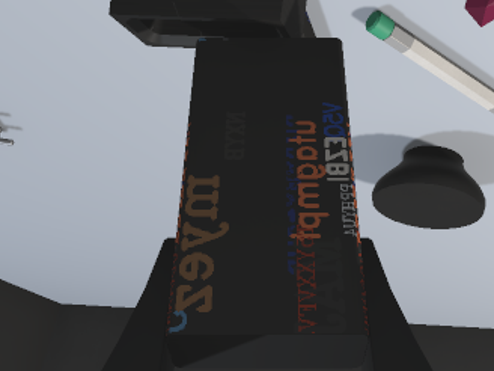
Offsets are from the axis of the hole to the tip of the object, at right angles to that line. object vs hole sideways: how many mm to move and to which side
16 mm, left
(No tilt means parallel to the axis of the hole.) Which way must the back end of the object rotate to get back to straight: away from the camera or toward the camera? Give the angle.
Away from the camera, 34°
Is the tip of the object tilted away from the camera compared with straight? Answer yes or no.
yes
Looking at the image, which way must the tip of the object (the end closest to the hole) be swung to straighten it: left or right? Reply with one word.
right
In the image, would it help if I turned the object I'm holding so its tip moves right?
Yes
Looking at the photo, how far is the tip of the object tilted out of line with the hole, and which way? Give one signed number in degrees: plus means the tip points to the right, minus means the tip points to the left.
-3°
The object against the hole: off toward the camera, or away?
toward the camera
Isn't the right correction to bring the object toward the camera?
No
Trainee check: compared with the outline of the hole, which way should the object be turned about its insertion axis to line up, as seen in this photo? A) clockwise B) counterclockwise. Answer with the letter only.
B
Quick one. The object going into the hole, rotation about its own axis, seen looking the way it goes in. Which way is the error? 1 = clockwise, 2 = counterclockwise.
1
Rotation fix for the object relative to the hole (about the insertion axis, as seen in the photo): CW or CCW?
CCW
